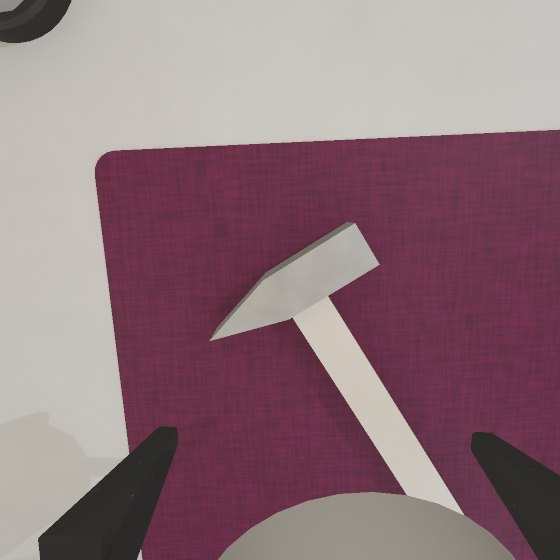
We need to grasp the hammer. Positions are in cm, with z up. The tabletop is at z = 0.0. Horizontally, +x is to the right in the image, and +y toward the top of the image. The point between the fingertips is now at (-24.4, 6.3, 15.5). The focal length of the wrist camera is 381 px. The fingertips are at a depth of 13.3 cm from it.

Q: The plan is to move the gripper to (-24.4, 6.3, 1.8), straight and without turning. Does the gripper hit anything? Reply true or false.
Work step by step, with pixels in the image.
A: Path of the gripper's tip: (324, 438) to (303, 324)
Height above the table: 15.5 cm to 1.8 cm
After 12.5 cm, a finger hits the hammer at (227, 324).
Answer: true

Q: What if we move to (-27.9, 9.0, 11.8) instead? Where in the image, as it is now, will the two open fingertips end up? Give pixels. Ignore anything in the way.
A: (117, 331) and (354, 335)

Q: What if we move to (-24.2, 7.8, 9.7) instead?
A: (212, 339) and (420, 342)
